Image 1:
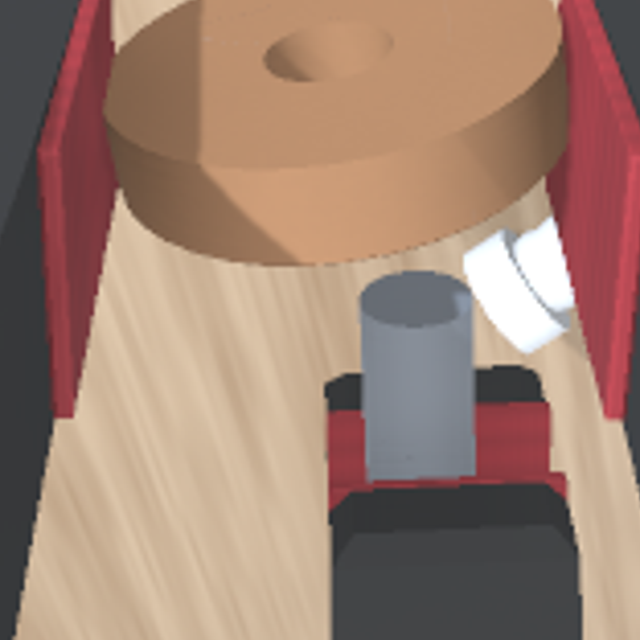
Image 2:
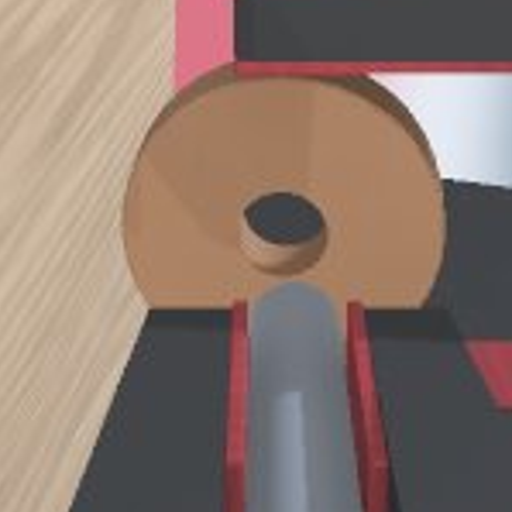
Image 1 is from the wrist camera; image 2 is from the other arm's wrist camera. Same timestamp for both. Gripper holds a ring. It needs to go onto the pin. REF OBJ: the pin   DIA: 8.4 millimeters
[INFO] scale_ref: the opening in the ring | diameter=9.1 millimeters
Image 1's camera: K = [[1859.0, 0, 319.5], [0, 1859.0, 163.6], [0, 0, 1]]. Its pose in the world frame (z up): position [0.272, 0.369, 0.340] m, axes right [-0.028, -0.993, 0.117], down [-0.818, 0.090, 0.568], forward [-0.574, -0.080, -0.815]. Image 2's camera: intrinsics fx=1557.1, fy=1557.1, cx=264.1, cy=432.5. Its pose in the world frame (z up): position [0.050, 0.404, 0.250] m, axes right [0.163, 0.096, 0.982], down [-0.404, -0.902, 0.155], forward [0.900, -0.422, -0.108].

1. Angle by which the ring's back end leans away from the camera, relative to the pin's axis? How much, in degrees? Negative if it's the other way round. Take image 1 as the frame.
-4

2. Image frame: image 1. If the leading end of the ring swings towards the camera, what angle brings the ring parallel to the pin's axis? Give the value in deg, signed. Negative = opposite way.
4

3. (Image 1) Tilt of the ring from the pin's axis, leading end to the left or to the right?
right

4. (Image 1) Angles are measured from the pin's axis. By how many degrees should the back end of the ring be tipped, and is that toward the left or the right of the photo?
6°, toward the right.

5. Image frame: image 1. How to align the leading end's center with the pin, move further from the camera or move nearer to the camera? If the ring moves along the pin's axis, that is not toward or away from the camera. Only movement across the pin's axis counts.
nearer
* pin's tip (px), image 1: (416, 298)
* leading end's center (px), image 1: (343, 143)
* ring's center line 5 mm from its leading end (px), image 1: (333, 81)
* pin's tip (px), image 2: (294, 324)
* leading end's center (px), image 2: (282, 235)
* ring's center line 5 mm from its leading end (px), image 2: (284, 215)
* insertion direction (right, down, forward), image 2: [0.00, 0.42, -0.91]
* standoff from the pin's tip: 0.0123 m
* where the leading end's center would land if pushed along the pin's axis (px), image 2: (283, 276)
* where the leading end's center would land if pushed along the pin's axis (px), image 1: (350, 294)

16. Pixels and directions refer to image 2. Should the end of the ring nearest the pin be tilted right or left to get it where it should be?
right

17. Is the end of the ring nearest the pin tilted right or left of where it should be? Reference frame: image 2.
left
